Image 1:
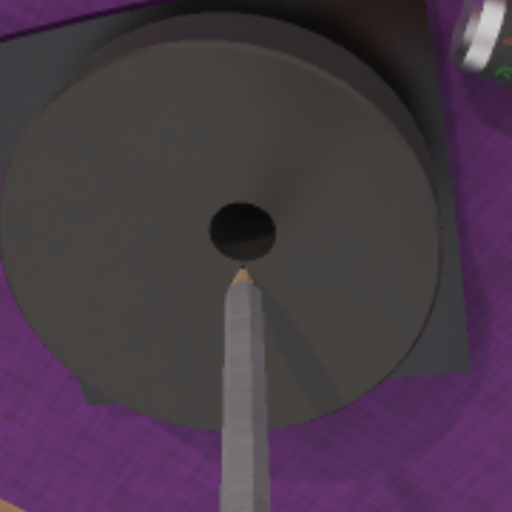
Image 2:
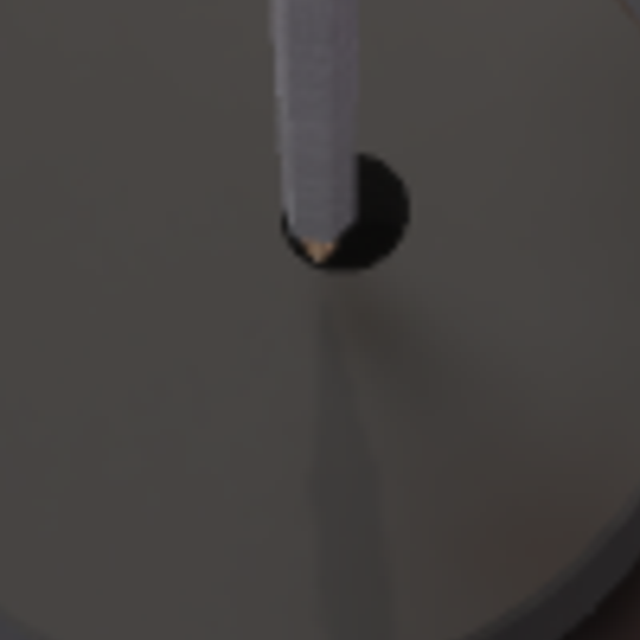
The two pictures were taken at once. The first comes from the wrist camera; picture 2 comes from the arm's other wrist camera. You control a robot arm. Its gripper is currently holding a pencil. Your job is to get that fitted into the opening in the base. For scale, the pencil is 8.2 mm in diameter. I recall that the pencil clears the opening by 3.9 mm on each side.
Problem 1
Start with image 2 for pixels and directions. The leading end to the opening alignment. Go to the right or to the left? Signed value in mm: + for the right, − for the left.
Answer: +5.1
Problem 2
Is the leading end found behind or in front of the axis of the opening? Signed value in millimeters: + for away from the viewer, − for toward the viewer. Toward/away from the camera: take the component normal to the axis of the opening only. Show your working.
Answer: Image 2: leading end at [319, 261], opening at [345, 212]
Image 1: leading end at [243, 266], opening at [242, 232]
Let g be the gap along the axis, d the offset away from image 2's camera, and s the offset to the right in image 2
s ≈ -5.1 mm
In image 2 it looks -4.4 mm out along the axis: 0.4 g + 0.92 d + 0.02 s = -4.4
In image 1 it looks 8.1 mm out along the axis: 0.47 g - 0.48 d - 0.74 s = 8.1
Solving: g = 3.1 mm, d = -6.0 mm
Answer: -6.0
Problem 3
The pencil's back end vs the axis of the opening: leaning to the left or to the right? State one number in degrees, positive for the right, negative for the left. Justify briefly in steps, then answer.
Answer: Leading end at [319, 261]
50 mm back along its center line: [316, 76]
If it were straight, that would be at [242, 84]
The difference has a component of 70.8 px to the right
At about 10.09 px/mm, that's 70.8 / 10.09 = 7.0 mm
Its back end leans asin(7.0 / 50) = 8° that way, so its leading end points to the left
Answer: +8
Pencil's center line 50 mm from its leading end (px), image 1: [244, 375]
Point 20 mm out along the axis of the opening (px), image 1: [231, 272]
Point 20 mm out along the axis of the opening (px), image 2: [320, 146]
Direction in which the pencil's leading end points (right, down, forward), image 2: [0.03, 0.50, 0.87]
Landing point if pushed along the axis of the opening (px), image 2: [323, 270]
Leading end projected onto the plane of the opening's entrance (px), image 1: [244, 260]
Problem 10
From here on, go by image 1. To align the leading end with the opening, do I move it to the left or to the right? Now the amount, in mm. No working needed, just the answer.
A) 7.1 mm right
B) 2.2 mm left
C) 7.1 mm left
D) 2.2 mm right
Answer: B
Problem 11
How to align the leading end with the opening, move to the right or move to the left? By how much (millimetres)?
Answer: Left, 2.2 mm
